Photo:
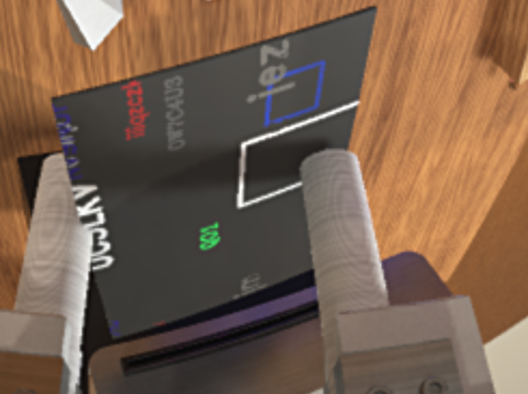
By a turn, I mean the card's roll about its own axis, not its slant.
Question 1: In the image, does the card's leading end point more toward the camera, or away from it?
away
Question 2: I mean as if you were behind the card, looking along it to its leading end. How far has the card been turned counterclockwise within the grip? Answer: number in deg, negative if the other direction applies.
22
